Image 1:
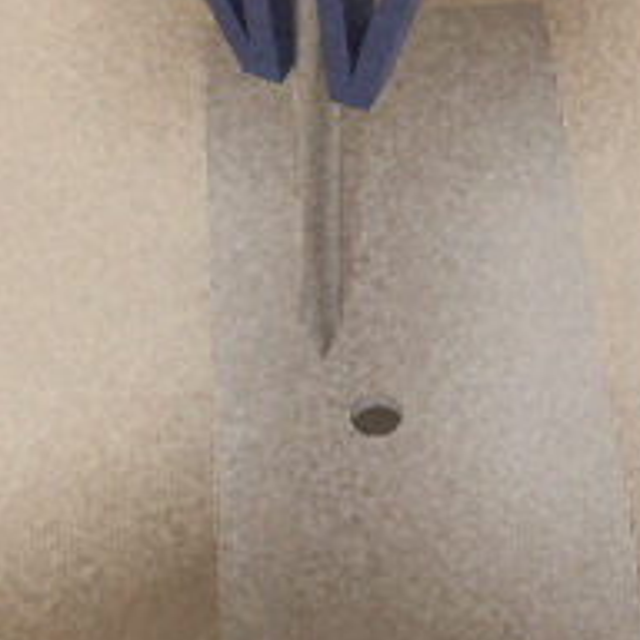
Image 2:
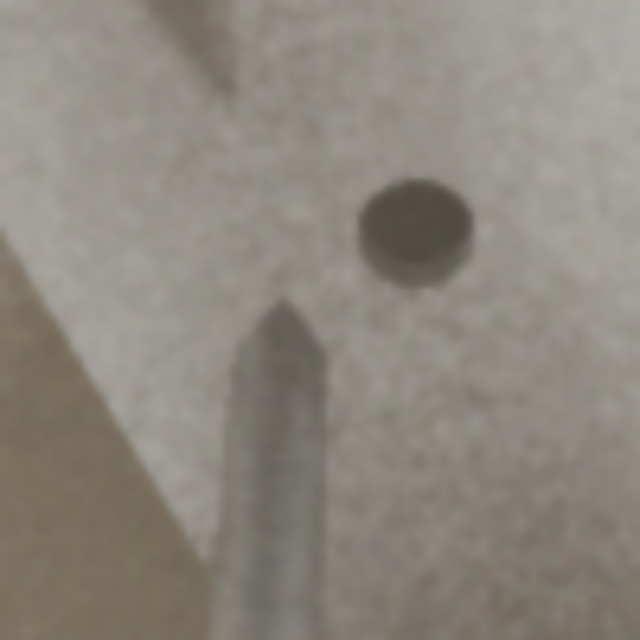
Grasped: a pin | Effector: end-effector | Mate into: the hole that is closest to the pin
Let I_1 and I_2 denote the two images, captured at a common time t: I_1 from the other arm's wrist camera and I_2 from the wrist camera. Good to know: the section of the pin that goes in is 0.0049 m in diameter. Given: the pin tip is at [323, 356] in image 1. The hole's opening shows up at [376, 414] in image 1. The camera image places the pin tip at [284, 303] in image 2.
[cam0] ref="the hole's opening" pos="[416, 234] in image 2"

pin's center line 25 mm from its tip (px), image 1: [320, 222]
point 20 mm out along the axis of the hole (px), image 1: [368, 321]
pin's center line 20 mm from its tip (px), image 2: [272, 488]
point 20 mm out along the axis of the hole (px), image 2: [410, 419]
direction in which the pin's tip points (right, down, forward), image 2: [-0.05, -0.23, 0.97]
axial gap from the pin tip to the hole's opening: 8.7 mm
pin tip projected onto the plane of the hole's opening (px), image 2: [293, 228]
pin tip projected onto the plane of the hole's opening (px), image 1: [327, 395]

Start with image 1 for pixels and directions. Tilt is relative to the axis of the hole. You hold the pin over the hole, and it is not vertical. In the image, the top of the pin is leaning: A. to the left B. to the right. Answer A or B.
B

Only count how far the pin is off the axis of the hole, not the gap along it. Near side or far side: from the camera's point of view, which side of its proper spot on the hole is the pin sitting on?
Far side

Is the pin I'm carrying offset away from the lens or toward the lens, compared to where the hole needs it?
It's offset away from the lens.

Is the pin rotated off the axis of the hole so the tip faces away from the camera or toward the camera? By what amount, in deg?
2° toward

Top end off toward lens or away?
away
